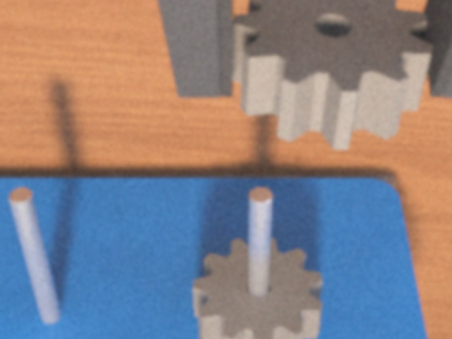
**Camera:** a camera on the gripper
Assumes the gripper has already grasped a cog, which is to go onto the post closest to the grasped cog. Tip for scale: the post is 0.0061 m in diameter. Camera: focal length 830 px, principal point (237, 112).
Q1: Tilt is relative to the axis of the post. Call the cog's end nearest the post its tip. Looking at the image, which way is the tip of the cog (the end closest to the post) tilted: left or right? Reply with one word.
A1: left
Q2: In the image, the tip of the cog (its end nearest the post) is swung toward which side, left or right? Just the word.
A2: left
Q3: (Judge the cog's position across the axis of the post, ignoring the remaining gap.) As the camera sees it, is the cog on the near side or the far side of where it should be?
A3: the near side
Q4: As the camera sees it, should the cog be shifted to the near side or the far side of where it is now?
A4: the far side
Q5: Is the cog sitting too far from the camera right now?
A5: No
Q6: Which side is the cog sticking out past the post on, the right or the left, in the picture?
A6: right
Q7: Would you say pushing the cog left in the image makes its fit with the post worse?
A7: No
